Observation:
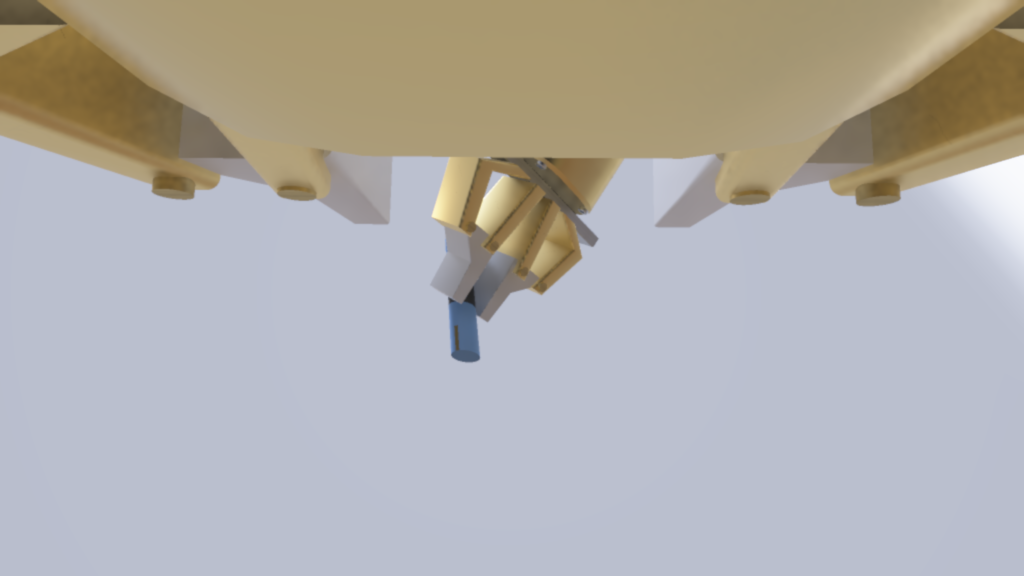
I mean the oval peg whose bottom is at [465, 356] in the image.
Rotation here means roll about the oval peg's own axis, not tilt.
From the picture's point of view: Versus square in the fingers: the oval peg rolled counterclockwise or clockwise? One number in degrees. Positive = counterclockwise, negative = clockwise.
24

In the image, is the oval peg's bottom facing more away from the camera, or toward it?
toward
